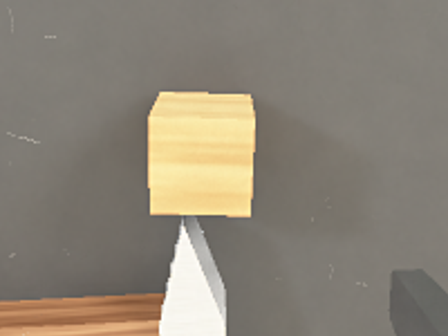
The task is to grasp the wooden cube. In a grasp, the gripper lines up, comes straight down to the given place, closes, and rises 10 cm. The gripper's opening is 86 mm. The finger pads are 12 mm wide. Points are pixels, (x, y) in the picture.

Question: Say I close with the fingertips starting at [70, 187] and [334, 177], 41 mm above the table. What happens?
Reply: The fingers miss it, and close on air.
